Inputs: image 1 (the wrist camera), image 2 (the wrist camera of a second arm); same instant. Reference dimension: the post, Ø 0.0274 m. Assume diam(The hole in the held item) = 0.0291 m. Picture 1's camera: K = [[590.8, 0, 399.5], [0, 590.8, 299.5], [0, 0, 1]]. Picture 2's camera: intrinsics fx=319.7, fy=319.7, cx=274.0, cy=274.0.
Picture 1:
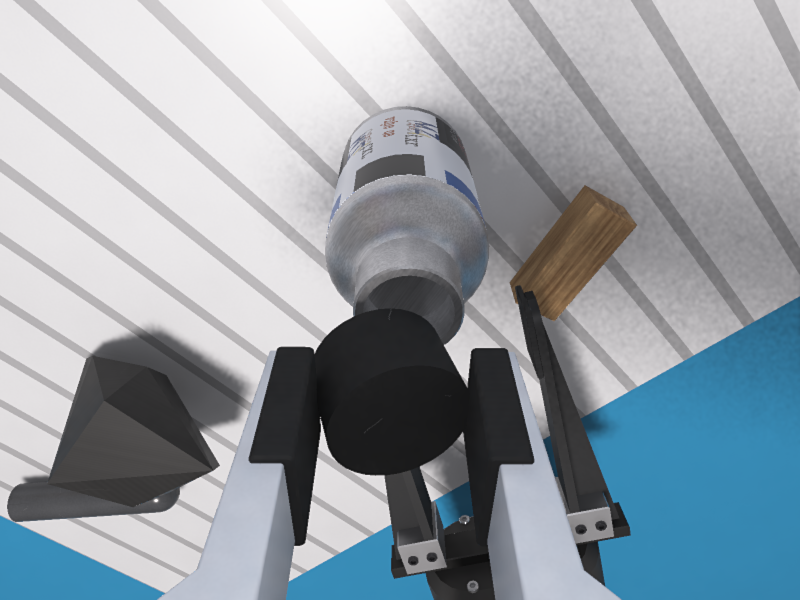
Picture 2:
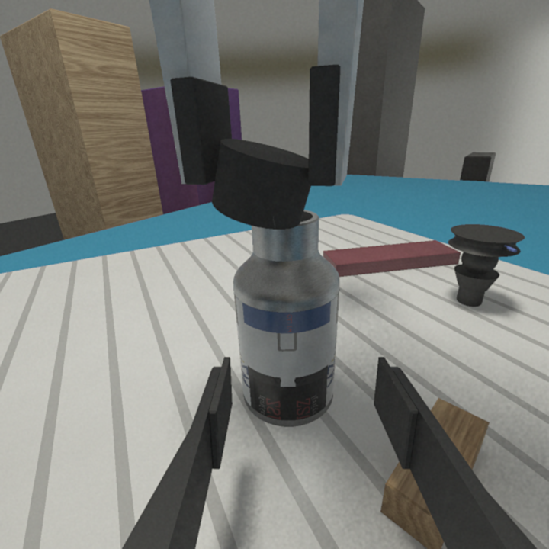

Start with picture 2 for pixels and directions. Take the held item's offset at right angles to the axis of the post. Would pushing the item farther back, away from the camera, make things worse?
No

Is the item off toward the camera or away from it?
toward

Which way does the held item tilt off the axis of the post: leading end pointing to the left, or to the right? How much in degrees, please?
Left, 15 deg

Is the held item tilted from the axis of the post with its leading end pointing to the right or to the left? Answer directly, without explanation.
Left

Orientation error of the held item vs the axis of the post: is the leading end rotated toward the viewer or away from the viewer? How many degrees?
Away, 5 deg

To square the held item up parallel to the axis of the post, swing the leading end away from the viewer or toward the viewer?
Toward
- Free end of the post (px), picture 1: (408,314)
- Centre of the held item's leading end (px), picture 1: (377,363)
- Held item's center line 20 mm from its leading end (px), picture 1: (399,420)
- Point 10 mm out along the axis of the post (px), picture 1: (409,340)
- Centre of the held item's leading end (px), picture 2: (257,210)
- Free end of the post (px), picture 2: (284,216)
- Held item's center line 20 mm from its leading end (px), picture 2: (269,155)
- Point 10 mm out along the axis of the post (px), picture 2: (284,191)
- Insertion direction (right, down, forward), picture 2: [0.03, 0.91, 0.41]
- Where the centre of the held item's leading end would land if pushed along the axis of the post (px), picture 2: (257,223)
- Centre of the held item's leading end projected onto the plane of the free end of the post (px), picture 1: (377,350)

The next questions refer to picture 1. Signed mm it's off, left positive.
7.7 mm

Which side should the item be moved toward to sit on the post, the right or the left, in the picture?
right

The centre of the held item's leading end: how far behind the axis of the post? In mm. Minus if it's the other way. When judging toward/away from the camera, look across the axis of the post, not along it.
11.6

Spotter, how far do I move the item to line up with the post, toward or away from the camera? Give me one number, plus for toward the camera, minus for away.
+11.6 mm

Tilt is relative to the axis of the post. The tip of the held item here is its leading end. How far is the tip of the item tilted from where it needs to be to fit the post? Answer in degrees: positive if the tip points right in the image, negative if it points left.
-16°
